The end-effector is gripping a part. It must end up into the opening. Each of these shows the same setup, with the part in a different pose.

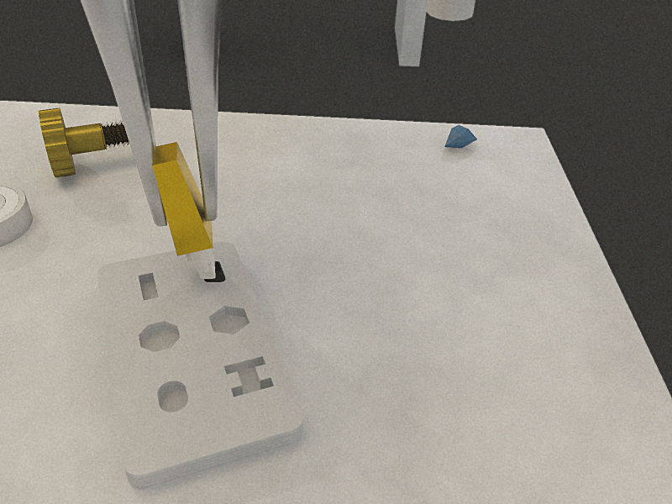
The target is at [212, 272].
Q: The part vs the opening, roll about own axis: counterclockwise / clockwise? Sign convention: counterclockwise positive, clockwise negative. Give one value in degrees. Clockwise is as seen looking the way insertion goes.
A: -10
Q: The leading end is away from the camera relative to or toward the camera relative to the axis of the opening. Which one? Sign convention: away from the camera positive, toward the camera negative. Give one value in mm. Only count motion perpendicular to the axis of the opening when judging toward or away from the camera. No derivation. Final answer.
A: -0.8
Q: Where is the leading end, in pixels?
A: [207, 271]

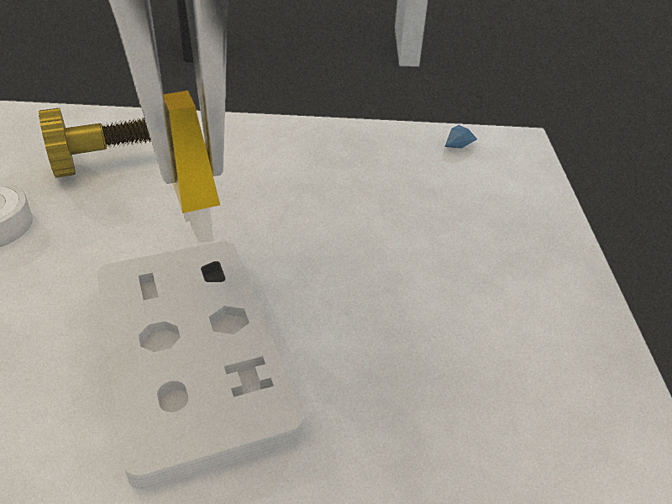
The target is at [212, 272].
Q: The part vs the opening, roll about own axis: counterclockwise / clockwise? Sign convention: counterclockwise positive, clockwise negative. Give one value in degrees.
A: 0
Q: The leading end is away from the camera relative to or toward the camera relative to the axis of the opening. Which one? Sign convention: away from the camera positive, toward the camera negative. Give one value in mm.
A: -1.1
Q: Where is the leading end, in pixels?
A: [203, 234]

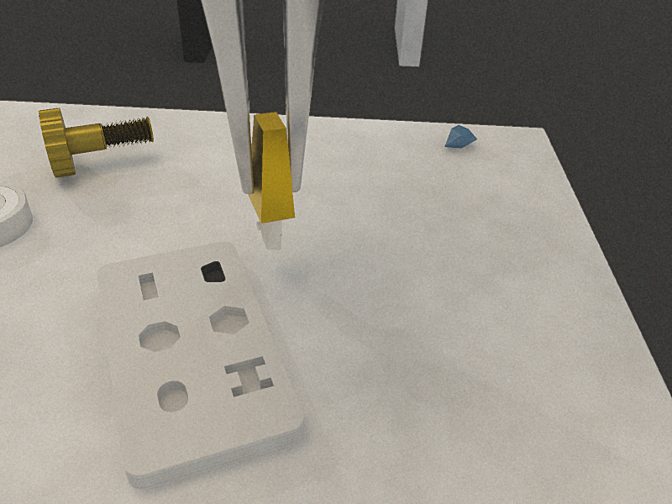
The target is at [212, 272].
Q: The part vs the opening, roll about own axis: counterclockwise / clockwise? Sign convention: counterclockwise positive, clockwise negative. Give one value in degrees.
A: -1
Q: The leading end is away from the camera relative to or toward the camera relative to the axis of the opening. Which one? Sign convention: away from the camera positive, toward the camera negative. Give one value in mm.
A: 8.8
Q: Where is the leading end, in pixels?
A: [271, 242]

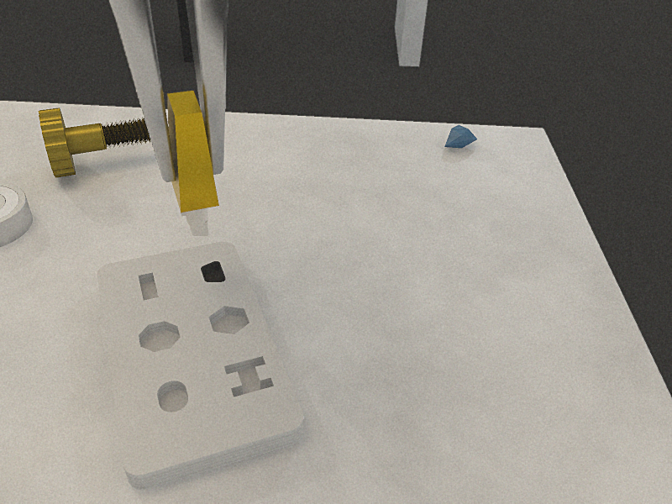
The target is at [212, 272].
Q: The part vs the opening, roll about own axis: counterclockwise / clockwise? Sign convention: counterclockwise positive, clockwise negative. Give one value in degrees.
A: 0
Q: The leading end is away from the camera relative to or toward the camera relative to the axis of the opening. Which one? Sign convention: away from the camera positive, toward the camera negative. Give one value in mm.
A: 1.1
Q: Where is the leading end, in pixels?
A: [198, 227]

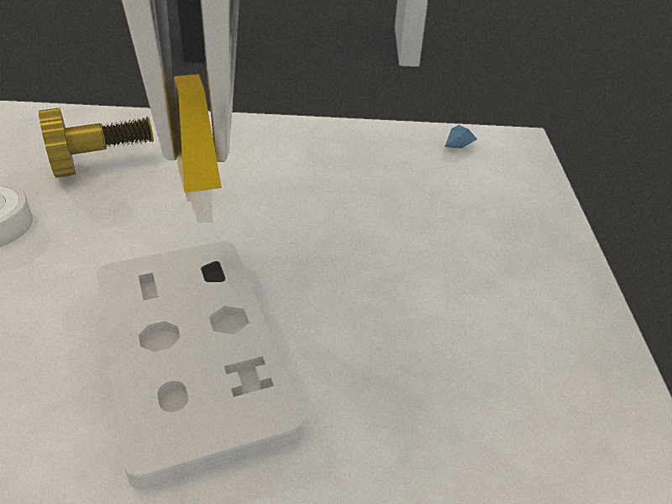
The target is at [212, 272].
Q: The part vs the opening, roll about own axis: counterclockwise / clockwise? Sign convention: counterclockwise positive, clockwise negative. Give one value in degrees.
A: -3
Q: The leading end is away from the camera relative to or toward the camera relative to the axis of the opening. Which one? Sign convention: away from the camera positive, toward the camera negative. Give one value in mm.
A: 10.8
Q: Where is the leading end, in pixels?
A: [203, 215]
